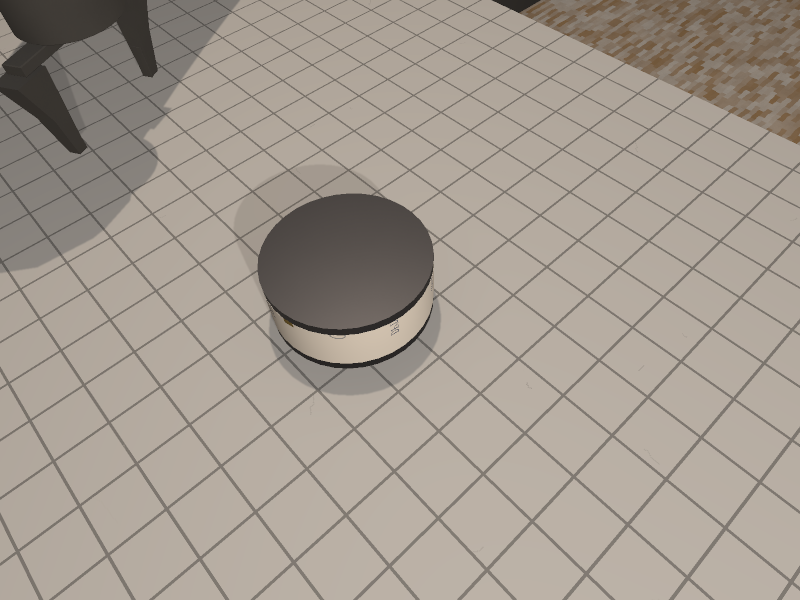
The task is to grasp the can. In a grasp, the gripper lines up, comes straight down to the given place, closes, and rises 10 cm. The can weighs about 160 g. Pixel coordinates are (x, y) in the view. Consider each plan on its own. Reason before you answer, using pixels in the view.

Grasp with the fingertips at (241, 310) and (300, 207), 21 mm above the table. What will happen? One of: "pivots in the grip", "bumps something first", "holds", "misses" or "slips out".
Way in: clear.
The fingers overlap it by 14 mm from their tips.
They meet a corner or a slope.
That's too steep for friction to hold.
Answer: slips out

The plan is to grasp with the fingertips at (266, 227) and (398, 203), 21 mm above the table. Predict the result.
Way in: clear.
The fingers overlap it by 14 mm from their tips.
They meet a corner or a slope.
That's too steep for friction to hold.
Answer: It slips out as the fingers close.
